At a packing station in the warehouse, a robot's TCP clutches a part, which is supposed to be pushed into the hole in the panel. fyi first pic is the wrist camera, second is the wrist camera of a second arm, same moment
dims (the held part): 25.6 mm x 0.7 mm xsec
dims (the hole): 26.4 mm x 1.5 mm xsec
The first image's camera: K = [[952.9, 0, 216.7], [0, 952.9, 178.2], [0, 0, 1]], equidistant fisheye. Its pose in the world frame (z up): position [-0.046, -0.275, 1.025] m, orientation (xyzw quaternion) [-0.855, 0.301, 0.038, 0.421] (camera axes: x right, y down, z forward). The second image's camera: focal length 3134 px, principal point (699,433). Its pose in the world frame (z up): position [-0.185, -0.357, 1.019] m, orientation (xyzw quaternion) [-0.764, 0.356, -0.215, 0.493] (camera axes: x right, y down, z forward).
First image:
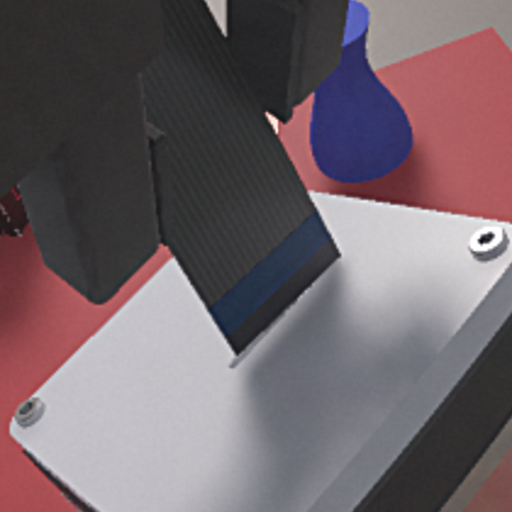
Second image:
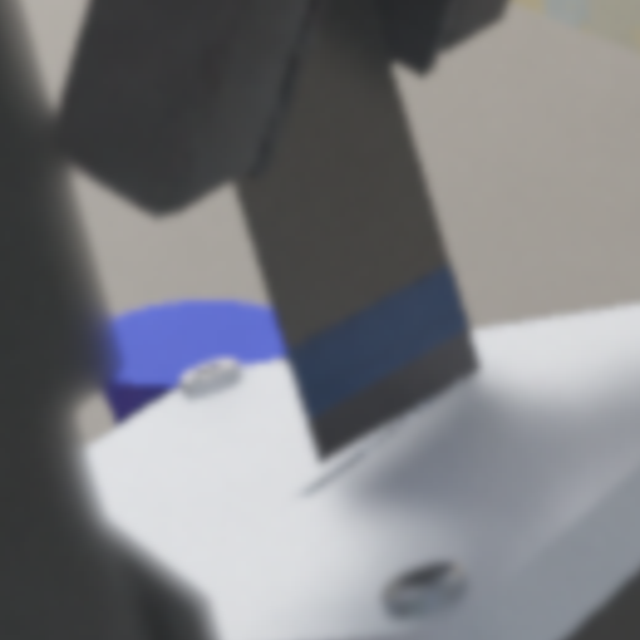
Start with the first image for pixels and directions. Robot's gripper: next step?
Swing the part's tail end 3.5° left, pivoting on its leading end. Shift the part 1 mm left and 1 mm farther from the camera. Then push it straight in.

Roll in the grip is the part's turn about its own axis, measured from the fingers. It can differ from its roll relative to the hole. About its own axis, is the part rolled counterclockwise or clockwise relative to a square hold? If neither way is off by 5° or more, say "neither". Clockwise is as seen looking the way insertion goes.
neither

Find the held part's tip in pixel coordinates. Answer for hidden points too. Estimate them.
(290,304)

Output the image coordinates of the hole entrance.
(283,310)

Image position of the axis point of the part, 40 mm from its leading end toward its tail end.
(173,100)

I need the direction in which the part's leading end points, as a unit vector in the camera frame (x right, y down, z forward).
[0.46, 0.80, 0.39]

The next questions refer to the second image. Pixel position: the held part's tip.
(403,415)

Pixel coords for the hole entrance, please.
(386,433)

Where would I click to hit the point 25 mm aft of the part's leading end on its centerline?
(319,135)

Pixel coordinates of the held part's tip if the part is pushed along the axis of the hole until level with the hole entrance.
(408,427)

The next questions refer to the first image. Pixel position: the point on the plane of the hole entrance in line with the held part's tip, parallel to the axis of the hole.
(293,309)

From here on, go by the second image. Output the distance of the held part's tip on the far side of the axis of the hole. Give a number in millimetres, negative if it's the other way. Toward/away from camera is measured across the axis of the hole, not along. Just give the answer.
0

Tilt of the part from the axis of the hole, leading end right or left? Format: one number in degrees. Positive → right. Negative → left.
-2.2

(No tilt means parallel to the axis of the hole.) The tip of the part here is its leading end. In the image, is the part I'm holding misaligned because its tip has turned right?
No
